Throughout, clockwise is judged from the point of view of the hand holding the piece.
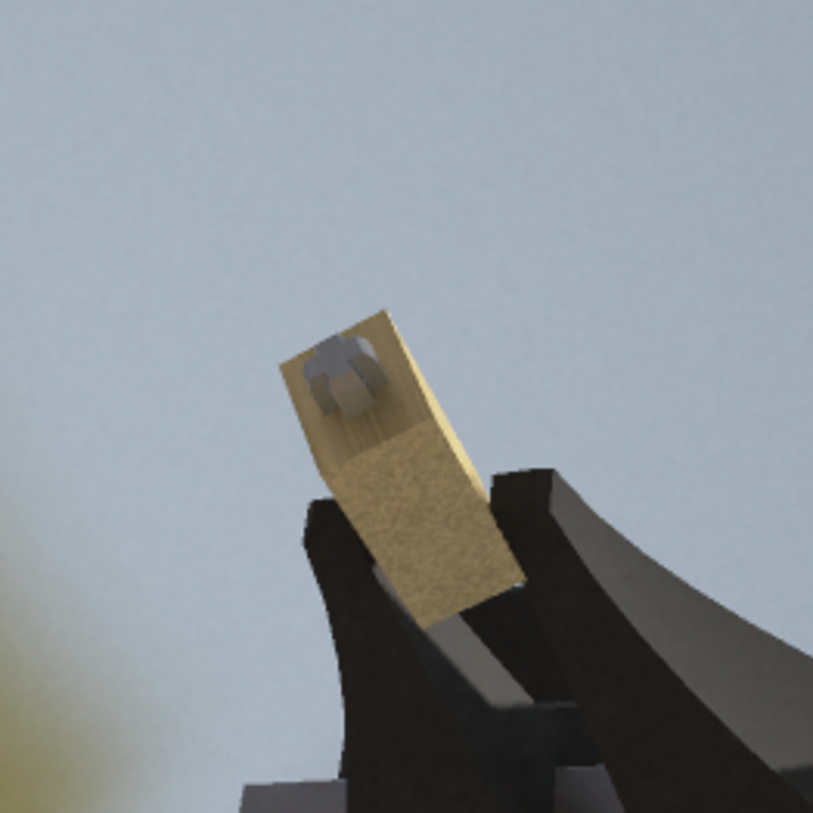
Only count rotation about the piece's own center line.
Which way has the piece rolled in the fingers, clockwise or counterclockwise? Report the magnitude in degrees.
24° clockwise

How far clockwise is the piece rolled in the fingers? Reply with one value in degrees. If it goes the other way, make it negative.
+24
